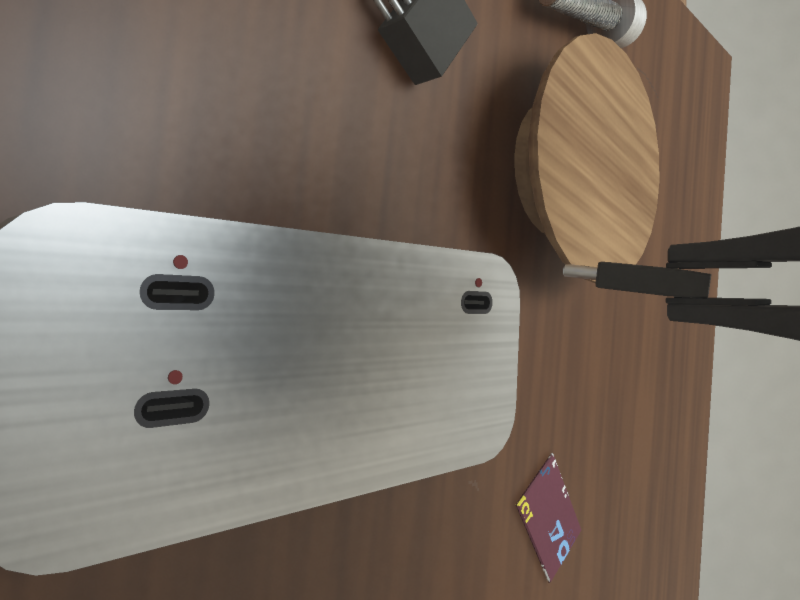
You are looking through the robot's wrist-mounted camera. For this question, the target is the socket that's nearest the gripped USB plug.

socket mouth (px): (477, 302)
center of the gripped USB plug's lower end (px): (567, 270)
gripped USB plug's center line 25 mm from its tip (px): (704, 285)
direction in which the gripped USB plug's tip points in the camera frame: [-0.87, -0.12, 0.48]
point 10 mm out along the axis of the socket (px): (515, 304)
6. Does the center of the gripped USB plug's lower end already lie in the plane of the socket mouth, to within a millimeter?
no
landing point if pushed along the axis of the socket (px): (498, 270)
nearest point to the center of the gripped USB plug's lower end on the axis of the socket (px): (546, 306)
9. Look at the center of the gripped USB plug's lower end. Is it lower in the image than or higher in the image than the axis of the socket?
higher
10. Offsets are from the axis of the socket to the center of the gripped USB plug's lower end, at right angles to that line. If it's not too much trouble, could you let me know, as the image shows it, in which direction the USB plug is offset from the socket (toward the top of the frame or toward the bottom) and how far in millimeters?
Toward the top of the frame, 7.3 mm
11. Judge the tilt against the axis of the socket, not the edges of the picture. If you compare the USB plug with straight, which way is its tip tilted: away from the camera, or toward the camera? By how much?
Toward the camera, 18 degrees
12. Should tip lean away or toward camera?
away
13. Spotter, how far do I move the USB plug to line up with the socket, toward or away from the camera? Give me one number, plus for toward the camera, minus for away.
+7.3 mm
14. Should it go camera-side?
Yes.
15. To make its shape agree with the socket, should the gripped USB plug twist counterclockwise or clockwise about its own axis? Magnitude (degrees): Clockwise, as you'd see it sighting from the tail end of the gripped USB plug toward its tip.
clockwise, 2°
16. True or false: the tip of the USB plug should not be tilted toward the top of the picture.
True
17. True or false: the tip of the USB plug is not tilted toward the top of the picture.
False
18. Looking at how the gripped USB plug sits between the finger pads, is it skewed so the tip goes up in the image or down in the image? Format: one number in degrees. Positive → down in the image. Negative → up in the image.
-7
